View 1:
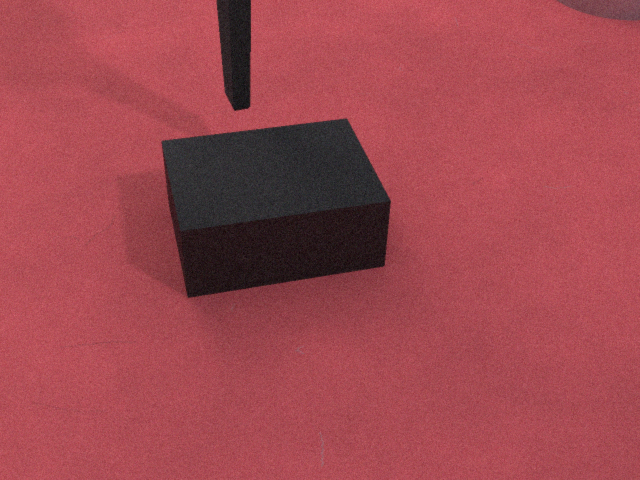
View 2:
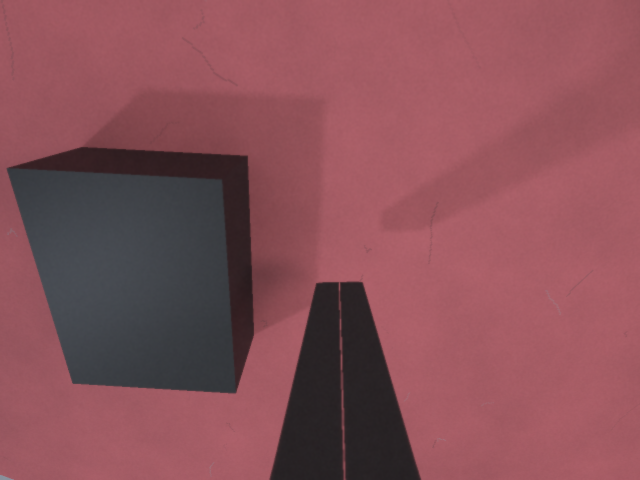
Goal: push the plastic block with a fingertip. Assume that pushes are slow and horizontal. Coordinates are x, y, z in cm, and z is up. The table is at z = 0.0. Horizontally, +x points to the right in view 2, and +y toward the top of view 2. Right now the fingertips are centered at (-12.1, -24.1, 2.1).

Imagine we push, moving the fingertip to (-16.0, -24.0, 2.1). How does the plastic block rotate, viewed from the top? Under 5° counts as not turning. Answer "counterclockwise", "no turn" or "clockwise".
no turn
